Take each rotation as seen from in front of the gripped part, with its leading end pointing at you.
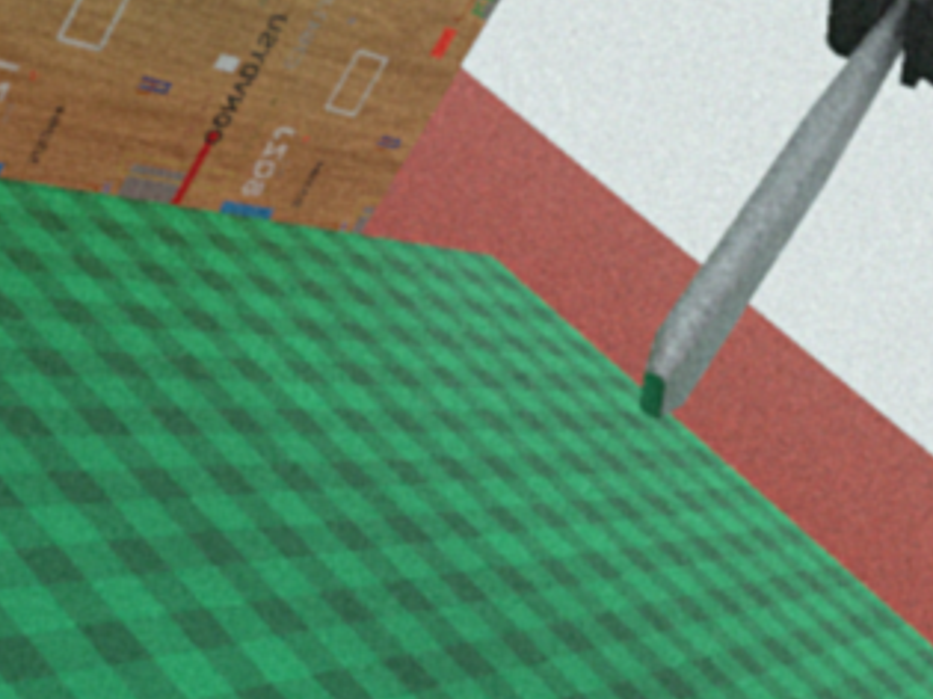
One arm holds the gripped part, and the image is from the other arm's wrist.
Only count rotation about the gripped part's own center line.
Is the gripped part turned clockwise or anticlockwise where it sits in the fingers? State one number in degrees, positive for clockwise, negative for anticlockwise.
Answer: 6

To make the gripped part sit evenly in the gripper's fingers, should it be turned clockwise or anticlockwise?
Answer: Anticlockwise
